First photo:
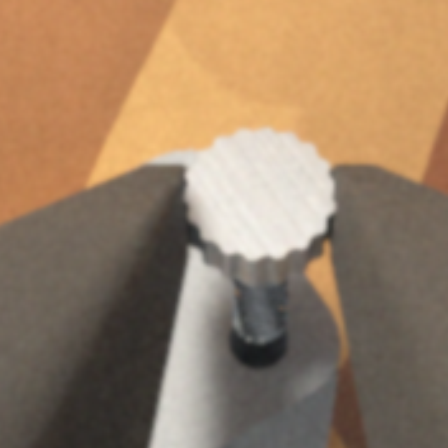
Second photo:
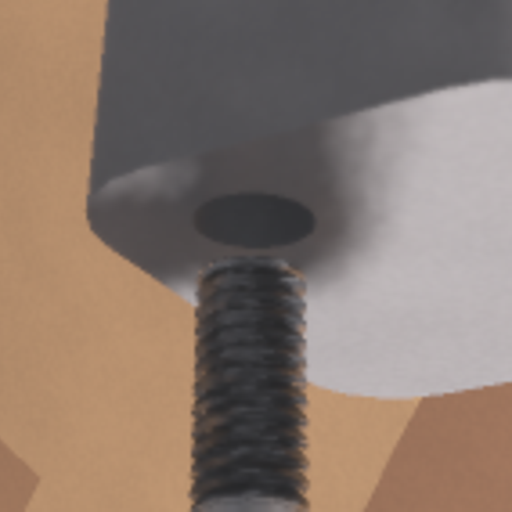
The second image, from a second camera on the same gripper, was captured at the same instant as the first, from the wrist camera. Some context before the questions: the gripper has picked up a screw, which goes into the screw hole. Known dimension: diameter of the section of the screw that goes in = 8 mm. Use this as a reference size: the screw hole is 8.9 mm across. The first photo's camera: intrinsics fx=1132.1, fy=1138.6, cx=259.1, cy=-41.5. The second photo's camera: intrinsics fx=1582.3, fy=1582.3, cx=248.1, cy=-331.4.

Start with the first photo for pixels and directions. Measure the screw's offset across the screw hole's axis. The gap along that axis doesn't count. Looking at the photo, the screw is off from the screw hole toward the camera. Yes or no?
No
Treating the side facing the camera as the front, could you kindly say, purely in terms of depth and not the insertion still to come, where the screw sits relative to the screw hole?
Behind it
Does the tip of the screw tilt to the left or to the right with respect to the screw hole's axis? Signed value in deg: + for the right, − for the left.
1
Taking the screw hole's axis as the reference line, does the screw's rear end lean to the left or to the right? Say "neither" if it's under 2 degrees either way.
neither
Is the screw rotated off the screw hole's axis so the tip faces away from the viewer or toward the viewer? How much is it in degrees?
Away, 1 degree
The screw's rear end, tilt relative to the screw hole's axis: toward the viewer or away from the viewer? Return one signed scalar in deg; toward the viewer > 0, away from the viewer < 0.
1
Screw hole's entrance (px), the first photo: (258, 340)
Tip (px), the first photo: (259, 317)
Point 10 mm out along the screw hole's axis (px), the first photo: (259, 305)
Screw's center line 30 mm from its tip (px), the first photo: (259, 203)
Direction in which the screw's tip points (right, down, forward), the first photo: [0.00, 0.70, 0.71]
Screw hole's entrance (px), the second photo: (254, 221)
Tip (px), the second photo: (251, 278)
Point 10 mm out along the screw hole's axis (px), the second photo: (250, 364)
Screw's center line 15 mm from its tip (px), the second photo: (249, 506)
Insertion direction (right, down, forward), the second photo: [0.03, -0.72, 0.69]
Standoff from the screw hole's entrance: 3.4 mm
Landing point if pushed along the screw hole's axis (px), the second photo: (252, 232)
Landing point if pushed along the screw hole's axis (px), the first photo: (259, 329)
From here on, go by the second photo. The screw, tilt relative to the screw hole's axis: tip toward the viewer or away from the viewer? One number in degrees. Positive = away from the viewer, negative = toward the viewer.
1
